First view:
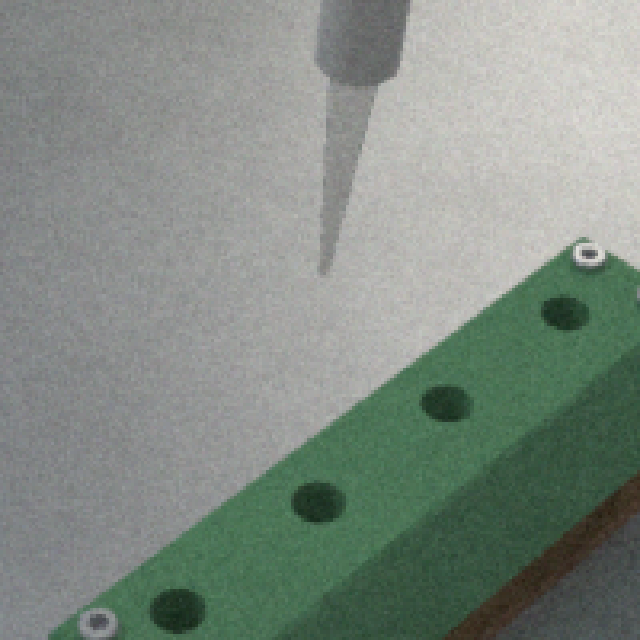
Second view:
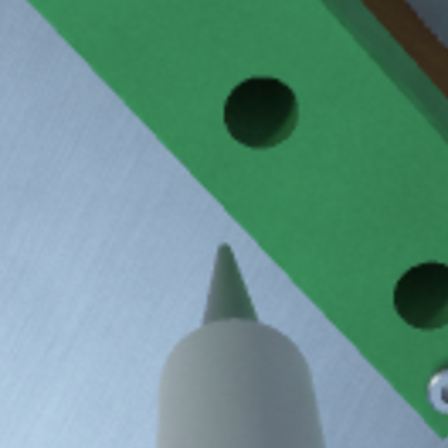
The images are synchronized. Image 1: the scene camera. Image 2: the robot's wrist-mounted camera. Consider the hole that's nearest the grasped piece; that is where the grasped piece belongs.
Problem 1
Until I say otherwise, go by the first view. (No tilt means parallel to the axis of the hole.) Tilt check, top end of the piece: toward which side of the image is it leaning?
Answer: Right
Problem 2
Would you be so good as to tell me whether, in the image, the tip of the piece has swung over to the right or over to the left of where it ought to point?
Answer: It has swung 5° over to the left.
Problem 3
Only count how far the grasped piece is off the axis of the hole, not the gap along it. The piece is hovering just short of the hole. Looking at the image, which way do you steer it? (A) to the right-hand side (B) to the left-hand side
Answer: A
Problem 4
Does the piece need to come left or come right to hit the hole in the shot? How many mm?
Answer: Right, 1 mm
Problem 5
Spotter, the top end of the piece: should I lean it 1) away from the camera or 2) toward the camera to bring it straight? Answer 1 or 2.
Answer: 2
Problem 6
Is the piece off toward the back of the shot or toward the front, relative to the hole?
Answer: Toward the back
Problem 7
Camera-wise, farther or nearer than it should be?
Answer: Farther
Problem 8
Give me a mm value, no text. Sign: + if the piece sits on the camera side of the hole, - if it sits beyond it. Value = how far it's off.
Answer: -6
